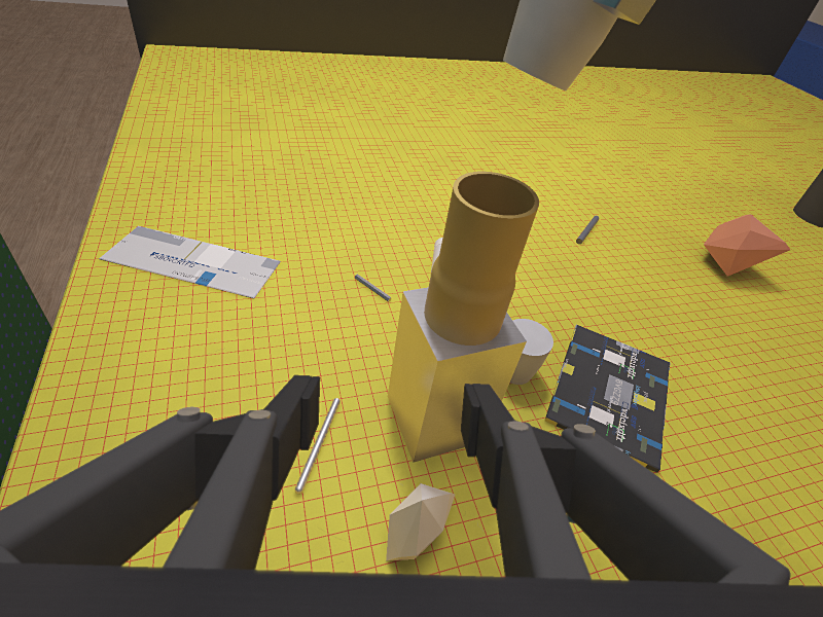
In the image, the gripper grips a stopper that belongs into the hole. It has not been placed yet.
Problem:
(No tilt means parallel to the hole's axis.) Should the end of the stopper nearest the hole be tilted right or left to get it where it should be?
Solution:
right

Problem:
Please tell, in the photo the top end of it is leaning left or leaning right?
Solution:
right

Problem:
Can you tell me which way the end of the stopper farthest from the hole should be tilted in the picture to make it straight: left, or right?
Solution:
Left

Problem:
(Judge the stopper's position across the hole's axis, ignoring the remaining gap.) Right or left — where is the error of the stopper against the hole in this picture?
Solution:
Right

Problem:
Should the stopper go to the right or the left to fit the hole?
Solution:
It should go to the left.

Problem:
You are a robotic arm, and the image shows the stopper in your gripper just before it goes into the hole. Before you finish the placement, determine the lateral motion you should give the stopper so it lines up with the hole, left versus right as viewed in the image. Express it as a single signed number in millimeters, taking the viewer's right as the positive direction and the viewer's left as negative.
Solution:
-2.0 mm

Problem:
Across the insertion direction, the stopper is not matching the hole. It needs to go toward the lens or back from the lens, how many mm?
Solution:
Toward the lens, 5.2 mm.

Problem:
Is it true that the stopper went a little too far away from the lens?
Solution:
Yes

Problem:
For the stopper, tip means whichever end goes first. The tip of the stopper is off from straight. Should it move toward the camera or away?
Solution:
away
